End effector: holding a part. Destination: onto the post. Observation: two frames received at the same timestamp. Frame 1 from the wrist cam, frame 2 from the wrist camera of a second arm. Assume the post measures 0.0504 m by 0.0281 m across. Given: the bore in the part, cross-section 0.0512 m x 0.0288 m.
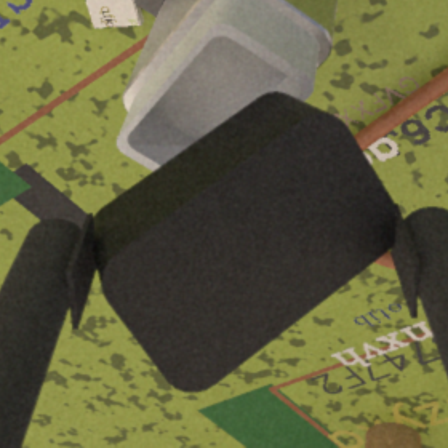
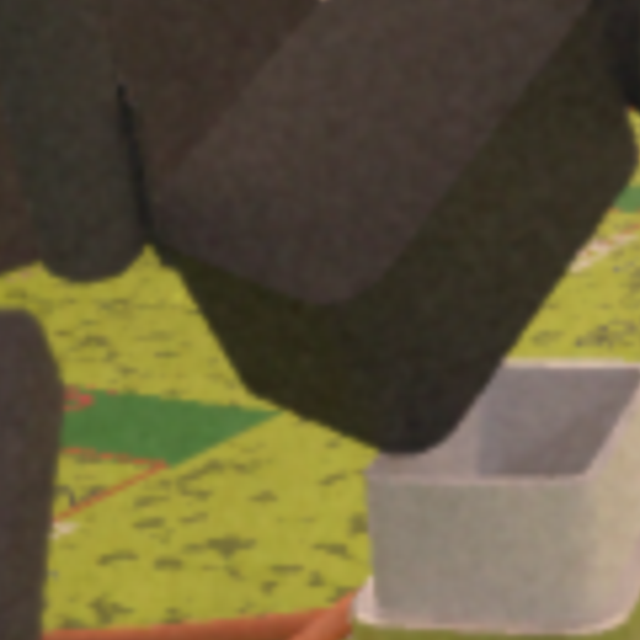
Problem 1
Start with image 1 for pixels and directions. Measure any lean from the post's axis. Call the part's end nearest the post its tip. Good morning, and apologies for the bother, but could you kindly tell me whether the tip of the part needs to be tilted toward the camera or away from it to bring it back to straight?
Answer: Toward
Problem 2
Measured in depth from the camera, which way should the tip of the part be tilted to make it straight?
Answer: Toward the camera
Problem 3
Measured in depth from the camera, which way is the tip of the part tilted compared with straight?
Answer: Away from the camera
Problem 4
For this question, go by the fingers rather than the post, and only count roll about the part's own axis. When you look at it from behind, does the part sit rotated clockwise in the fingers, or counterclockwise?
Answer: counterclockwise
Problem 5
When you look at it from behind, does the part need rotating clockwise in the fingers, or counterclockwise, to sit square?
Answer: clockwise
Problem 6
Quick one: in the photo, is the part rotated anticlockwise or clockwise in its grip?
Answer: It's rotated anticlockwise in its grip.
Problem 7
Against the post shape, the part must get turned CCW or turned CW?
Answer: CCW
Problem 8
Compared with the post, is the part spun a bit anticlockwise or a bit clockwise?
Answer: clockwise
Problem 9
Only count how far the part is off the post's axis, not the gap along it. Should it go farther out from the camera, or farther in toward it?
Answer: Farther in toward the camera, 9 mm.
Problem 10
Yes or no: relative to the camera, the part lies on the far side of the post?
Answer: Yes
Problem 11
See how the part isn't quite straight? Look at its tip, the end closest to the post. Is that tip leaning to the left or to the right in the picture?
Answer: Left
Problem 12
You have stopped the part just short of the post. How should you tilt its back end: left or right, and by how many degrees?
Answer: Left, 16°
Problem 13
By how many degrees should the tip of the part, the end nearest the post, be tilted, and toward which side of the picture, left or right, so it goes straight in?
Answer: 16° to the right
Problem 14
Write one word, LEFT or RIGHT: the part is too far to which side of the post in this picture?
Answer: RIGHT
